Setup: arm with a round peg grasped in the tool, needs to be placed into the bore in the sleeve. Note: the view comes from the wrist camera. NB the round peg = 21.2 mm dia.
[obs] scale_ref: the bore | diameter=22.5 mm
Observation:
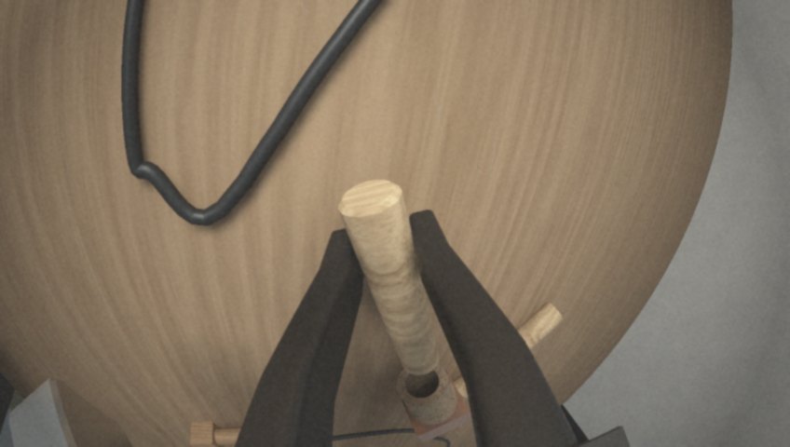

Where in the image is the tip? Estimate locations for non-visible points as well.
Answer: (420, 360)
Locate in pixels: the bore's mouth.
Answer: (421, 382)
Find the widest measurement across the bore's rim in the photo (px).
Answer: 35
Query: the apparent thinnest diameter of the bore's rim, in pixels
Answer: 30
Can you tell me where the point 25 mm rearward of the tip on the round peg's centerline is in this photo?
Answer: (413, 337)
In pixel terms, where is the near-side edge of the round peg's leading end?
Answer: (426, 371)
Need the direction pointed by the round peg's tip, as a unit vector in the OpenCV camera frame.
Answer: [0.23, 0.80, 0.55]
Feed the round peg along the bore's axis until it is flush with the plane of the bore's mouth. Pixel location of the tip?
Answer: (429, 379)
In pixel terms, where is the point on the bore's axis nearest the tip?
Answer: (411, 363)
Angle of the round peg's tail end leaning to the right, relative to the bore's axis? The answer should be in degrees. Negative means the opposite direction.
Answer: 3.1
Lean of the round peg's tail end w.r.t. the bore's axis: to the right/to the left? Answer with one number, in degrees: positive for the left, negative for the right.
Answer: -3.1
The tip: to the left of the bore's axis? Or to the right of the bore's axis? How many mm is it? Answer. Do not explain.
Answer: 5 mm right
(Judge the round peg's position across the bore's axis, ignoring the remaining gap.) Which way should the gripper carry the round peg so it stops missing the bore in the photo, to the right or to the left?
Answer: It should carry it to the left.
